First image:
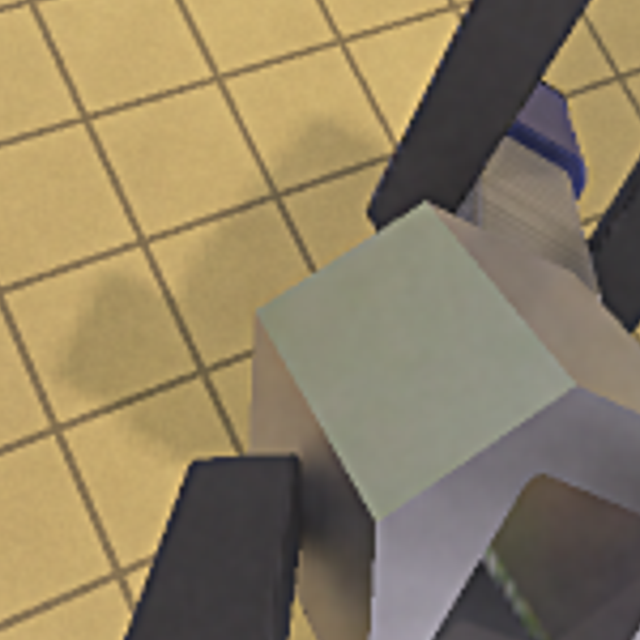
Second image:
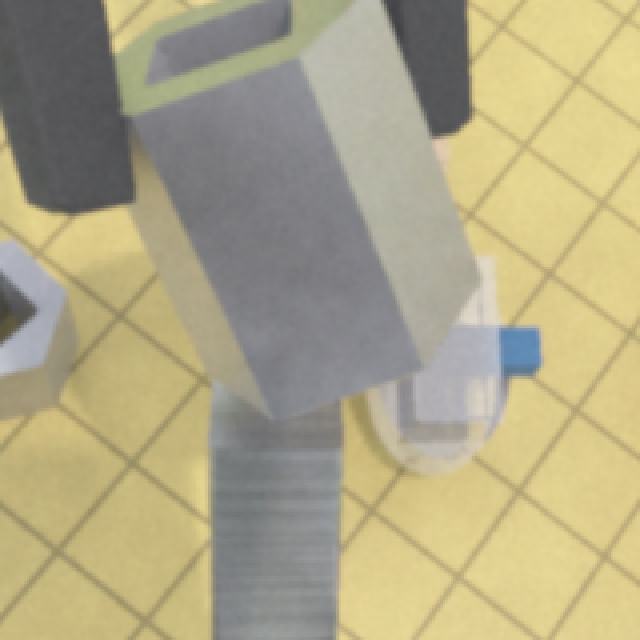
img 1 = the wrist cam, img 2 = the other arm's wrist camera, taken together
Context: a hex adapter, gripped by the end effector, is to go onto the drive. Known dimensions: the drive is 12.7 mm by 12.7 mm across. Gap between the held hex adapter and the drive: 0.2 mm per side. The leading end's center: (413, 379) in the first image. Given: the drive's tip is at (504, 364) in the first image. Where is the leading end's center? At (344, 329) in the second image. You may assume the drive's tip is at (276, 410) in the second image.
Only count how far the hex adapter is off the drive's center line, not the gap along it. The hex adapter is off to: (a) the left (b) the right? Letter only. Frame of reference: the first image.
a

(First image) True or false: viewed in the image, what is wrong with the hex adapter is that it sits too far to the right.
False

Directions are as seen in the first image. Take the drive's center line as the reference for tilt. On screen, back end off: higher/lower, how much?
Lower, 12°

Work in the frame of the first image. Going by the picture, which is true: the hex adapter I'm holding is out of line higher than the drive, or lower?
higher

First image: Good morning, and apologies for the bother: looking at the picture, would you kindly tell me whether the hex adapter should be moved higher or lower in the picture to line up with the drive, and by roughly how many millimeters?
Lower, by 1.1 mm

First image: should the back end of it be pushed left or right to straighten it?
left

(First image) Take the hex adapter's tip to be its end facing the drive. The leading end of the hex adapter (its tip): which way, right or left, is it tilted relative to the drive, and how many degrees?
Left, 18°
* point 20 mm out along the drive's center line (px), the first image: (510, 438)
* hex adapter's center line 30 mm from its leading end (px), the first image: (554, 585)
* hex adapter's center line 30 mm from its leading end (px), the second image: (225, 50)
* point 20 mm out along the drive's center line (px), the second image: (278, 224)
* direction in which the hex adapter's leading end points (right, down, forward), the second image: [0.32, 0.84, 0.45]
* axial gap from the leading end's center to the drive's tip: 7.5 mm
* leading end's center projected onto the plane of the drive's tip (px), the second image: (342, 394)
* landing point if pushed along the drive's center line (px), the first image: (415, 353)

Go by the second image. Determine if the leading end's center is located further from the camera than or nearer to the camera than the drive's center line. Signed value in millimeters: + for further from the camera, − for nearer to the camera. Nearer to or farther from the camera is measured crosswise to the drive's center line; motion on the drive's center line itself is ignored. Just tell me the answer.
+2.9

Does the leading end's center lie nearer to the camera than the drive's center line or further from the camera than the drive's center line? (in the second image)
further
